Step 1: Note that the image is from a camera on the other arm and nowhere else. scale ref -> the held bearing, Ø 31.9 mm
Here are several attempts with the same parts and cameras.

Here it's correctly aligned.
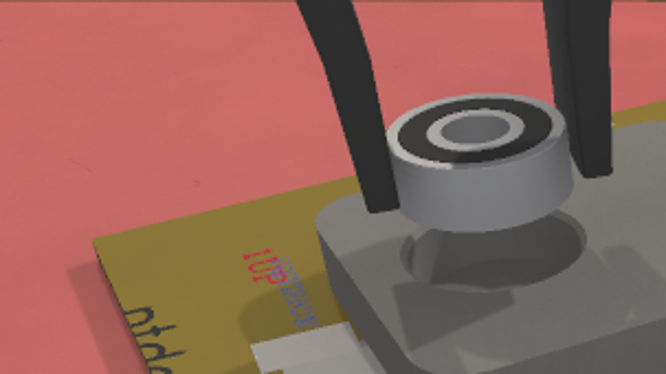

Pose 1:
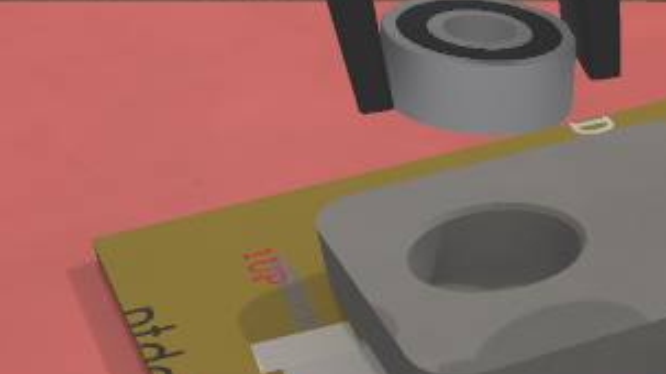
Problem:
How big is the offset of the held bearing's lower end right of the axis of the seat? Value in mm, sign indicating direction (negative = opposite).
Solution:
1.4
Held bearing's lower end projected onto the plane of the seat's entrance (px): (503, 257)
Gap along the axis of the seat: 31.0 mm

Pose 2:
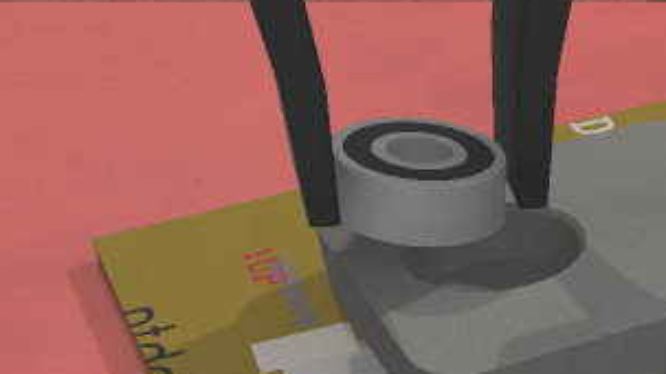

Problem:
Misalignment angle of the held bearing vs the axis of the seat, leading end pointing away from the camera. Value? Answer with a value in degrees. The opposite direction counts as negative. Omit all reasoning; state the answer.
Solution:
-2

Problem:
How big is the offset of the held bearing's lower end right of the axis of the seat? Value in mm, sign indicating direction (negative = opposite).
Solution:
-12.6
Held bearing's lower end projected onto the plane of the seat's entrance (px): (421, 228)
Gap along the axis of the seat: 4.0 mm

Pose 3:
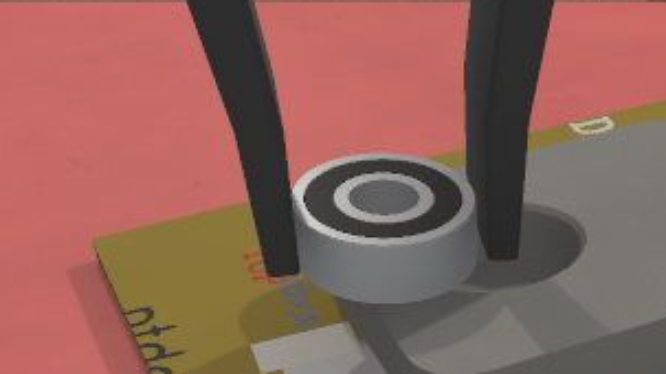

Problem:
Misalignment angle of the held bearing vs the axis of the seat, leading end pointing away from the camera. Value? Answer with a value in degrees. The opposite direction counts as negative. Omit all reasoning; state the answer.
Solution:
5

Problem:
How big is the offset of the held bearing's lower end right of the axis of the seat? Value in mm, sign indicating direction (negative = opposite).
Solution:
-19.1
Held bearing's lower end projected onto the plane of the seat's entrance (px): (390, 267)
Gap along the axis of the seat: 2.7 mm

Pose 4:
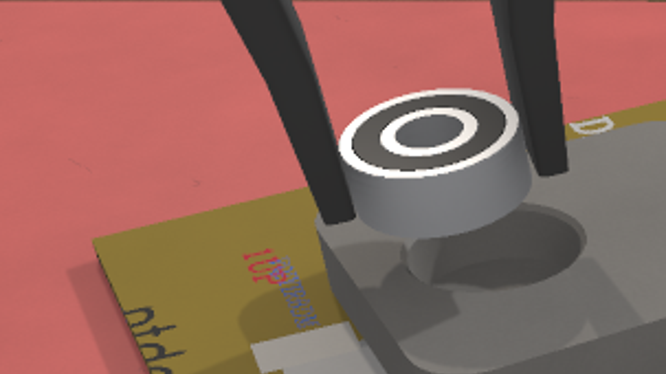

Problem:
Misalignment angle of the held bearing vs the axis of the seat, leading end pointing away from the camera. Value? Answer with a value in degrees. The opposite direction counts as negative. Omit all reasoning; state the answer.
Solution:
3

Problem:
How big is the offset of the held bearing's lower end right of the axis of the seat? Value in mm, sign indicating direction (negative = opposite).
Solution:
-7.2
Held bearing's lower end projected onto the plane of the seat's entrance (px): (454, 249)
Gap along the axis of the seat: 11.9 mm

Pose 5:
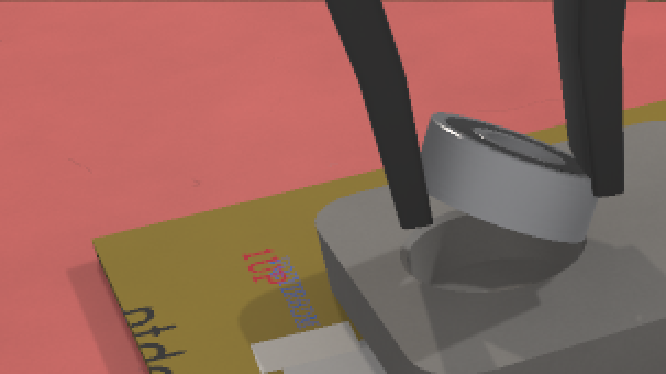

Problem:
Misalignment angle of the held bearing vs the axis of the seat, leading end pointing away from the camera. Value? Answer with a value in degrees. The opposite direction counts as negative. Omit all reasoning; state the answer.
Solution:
-15

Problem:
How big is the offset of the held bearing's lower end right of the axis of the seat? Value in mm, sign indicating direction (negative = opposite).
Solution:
2.2
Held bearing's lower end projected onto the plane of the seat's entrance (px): (507, 254)
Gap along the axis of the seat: 9.3 mm

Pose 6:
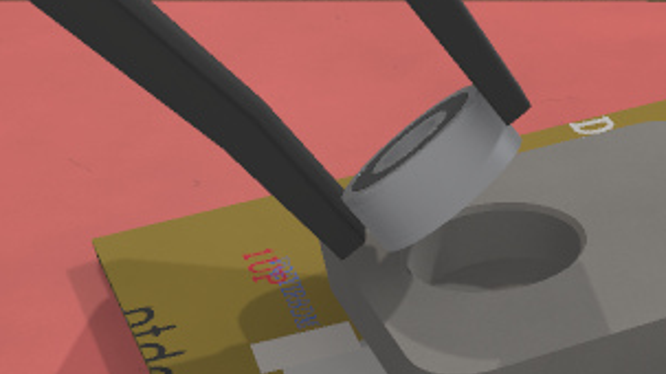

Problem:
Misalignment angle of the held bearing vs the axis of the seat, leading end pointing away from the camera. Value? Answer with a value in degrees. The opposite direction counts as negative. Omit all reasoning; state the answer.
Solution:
-13

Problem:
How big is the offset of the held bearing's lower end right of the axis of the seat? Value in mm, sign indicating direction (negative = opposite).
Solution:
-5.7
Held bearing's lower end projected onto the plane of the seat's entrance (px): (462, 244)
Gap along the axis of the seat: 10.5 mm

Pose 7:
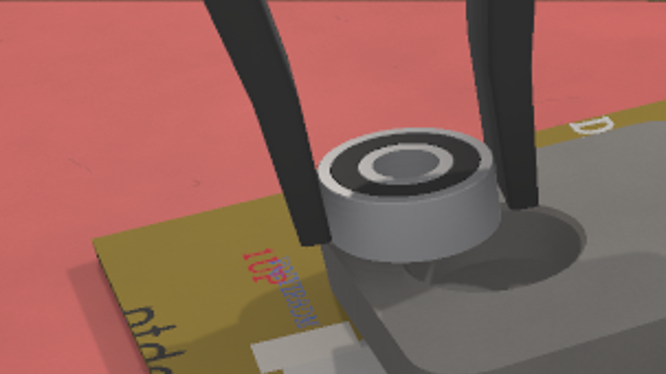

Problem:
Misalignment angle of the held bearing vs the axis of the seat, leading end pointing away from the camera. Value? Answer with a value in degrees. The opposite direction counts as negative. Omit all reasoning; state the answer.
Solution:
0

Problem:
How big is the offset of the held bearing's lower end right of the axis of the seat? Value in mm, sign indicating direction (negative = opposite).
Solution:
-13.5
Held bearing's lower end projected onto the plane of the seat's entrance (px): (417, 231)
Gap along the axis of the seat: 2.2 mm
